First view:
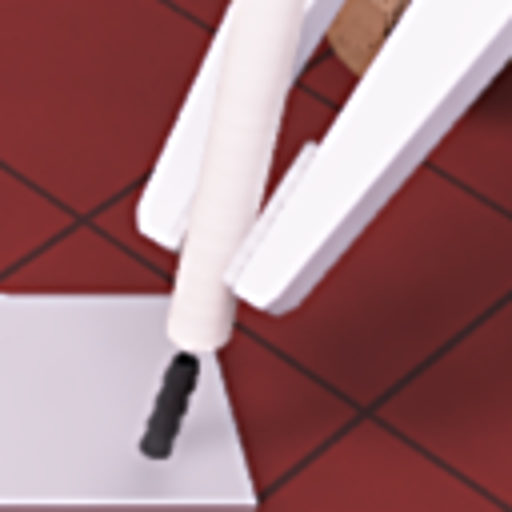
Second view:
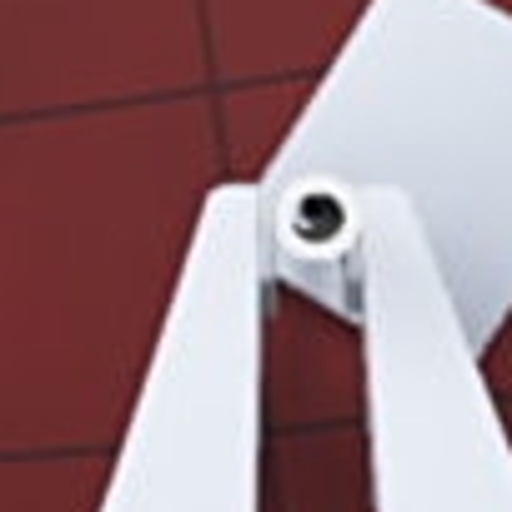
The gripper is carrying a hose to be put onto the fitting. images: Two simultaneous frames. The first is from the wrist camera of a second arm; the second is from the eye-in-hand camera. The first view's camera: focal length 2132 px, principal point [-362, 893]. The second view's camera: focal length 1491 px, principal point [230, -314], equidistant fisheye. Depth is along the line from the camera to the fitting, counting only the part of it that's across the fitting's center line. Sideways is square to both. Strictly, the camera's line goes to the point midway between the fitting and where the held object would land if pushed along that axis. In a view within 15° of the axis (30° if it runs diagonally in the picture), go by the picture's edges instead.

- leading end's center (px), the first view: [198, 333]
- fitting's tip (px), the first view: [186, 361]
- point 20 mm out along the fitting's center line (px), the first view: [237, 222]
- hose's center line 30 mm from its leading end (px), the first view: [251, 89]
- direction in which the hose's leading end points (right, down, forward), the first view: [0.02, 0.64, 0.77]
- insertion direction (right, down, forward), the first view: [-0.06, 0.54, 0.84]
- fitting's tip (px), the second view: [312, 208]
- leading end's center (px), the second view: [306, 208]
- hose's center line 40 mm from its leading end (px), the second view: [315, 215]
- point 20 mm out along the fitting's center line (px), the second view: [289, 210]
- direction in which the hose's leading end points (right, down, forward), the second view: [0.03, 0.33, 0.94]
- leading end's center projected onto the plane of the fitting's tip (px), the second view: [311, 208]
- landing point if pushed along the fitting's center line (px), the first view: [187, 362]
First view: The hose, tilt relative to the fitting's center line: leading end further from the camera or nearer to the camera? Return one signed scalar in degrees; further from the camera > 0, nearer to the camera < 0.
-5
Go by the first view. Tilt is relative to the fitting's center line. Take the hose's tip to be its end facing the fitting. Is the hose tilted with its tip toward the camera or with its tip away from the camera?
It's tilted 5° with its tip toward the camera.
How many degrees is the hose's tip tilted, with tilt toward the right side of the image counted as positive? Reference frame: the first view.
7°
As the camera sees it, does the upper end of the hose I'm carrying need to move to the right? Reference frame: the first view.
Yes
